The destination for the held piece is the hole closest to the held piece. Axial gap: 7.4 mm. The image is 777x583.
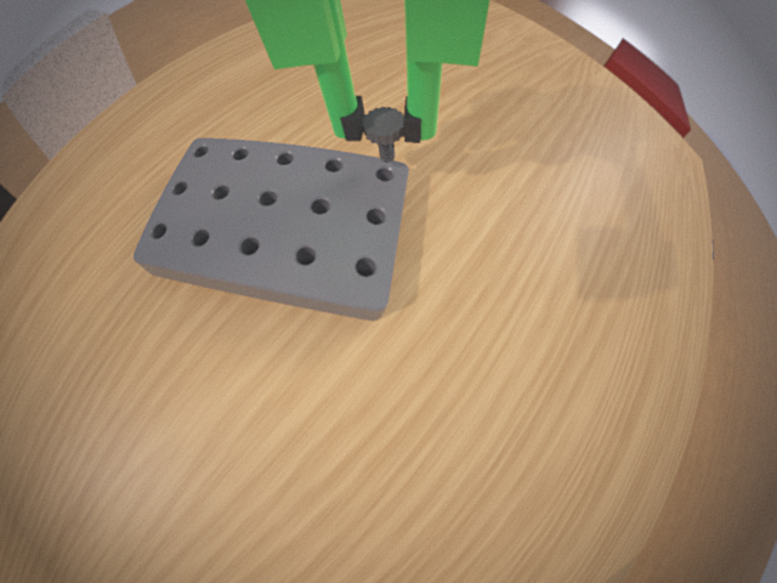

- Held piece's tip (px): (387, 157)
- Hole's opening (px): (384, 173)
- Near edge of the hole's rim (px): (383, 180)
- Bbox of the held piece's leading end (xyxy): [380, 151, 395, 163]
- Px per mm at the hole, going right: 1.9
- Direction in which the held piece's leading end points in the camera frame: [0.06, 0.24, 0.97]
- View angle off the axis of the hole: 41.5°
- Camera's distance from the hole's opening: 16.9 cm
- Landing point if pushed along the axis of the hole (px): (385, 166)
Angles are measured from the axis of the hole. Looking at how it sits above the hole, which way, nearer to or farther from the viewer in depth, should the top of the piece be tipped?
Away from the viewer
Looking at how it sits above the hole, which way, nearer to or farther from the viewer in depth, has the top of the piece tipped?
Toward the viewer
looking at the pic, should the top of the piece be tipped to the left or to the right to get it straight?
right
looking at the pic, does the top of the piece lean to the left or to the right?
left
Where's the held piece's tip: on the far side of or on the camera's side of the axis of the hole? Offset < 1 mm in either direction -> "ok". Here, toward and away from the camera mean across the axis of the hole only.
Far side
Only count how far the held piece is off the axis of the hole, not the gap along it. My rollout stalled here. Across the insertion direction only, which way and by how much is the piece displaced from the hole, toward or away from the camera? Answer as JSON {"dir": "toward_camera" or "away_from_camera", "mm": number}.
{"dir": "away_from_camera", "mm": 5.0}
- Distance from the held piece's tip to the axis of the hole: 5.1 mm
